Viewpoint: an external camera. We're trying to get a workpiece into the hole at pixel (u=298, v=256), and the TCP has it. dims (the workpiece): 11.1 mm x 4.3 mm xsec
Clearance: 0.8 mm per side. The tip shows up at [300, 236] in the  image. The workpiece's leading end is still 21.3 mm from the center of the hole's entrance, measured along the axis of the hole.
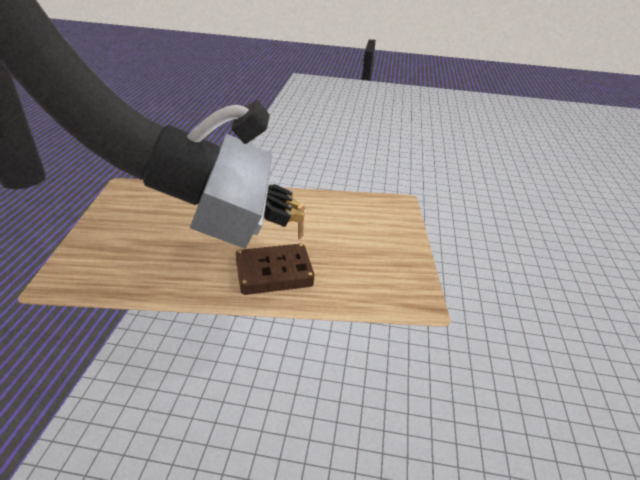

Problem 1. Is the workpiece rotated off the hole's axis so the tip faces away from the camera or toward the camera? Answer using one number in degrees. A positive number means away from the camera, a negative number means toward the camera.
2

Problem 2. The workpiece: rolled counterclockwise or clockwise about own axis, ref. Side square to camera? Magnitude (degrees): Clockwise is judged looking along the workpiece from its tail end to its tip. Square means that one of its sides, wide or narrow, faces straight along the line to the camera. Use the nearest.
Unclear from this view: probably between 47 degrees clockwise and 4 degrees clockwise. A closer look or another angle would help.

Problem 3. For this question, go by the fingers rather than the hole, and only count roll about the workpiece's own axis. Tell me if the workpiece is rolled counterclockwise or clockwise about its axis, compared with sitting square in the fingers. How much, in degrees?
Hard to tell from this view: probably between 52 degrees clockwise and 10 degrees clockwise. I'd look again from closer, or from another side.

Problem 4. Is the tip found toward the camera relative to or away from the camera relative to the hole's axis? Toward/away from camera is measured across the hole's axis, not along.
away

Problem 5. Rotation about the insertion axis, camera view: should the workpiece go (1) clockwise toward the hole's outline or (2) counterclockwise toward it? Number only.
2

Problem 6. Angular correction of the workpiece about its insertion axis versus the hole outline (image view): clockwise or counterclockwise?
counterclockwise
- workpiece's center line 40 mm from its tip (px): [301, 211]
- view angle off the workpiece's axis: 52 degrees
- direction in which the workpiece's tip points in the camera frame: [-0.04, 0.78, 0.62]
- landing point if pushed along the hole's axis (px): [300, 250]
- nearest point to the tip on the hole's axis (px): [298, 243]
